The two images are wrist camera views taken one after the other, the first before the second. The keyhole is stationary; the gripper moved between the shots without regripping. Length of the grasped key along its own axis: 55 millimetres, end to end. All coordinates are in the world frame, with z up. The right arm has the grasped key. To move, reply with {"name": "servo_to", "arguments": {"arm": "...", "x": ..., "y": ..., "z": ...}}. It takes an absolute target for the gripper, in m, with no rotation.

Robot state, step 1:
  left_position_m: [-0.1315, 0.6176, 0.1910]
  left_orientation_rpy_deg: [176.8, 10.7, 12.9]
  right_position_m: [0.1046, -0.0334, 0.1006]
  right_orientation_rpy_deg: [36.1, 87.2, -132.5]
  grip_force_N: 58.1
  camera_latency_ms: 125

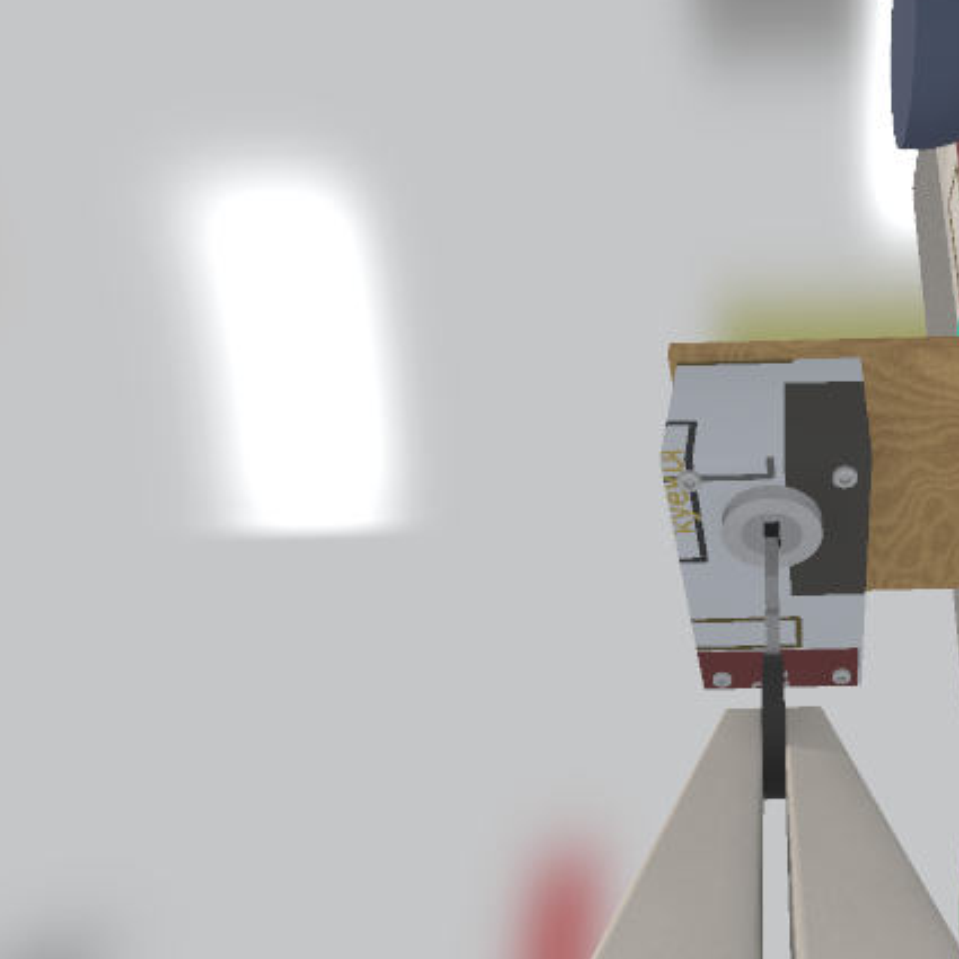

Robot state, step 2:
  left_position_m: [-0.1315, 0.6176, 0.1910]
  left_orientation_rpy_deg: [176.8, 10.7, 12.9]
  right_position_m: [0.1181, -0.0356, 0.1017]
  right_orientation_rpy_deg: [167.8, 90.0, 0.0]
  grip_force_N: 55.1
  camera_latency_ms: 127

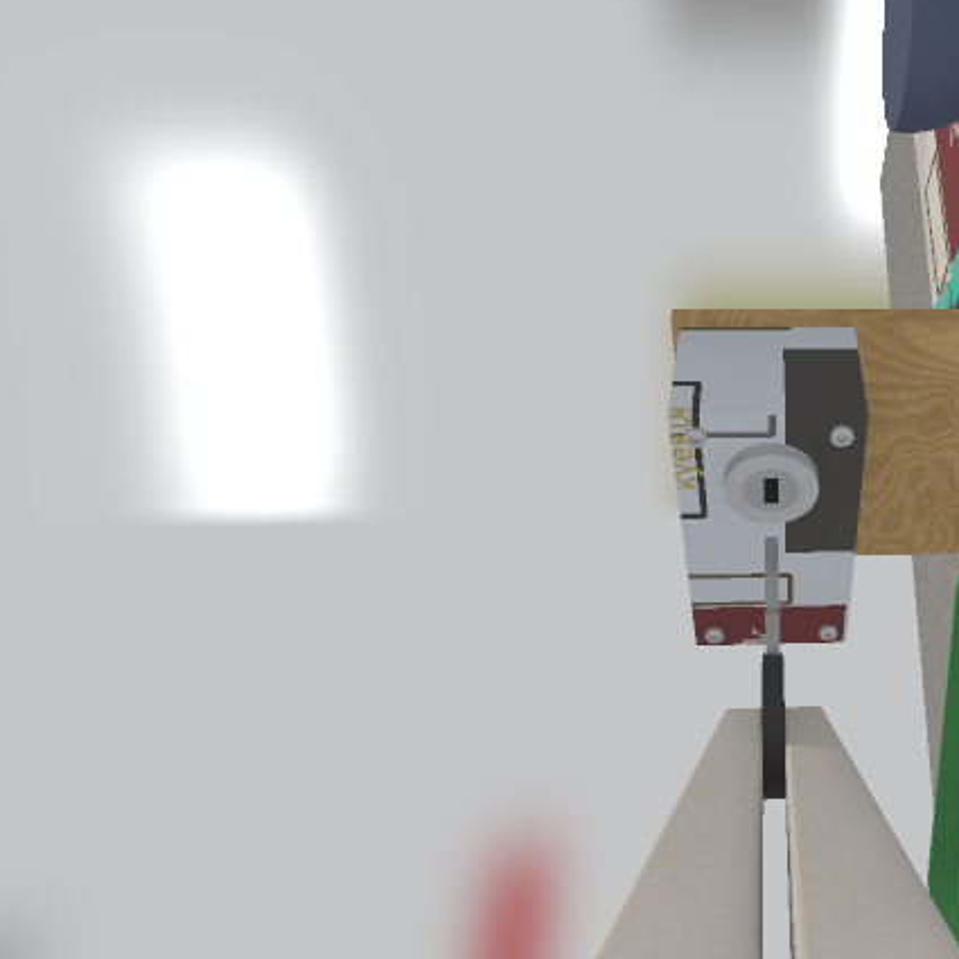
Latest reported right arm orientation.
[167.8, 90.0, 0.0]
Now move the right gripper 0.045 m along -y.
{"name": "servo_to", "arguments": {"arm": "right", "x": 0.1181, "y": -0.0806, "z": 0.1017}}
